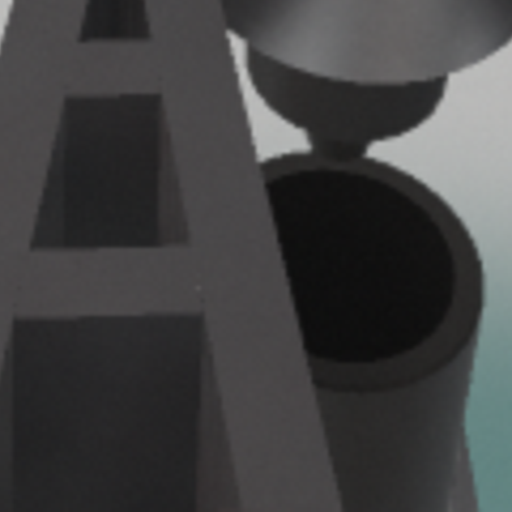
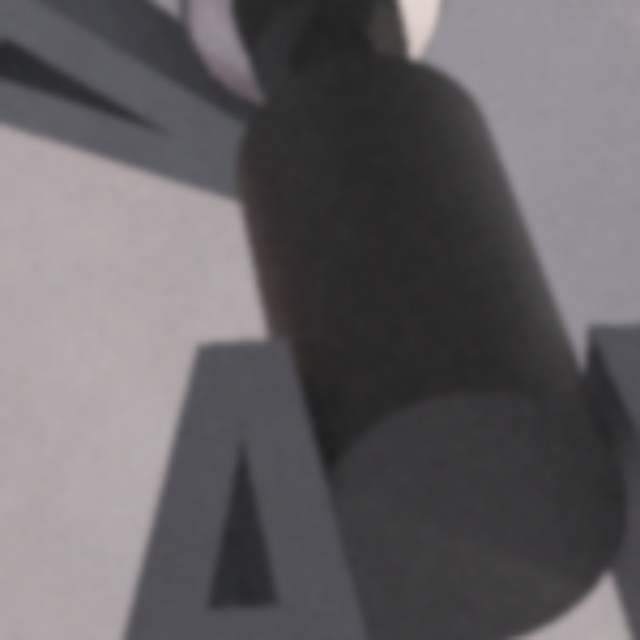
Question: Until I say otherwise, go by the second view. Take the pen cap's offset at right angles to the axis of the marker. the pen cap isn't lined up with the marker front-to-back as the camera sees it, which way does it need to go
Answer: back, away from the camera
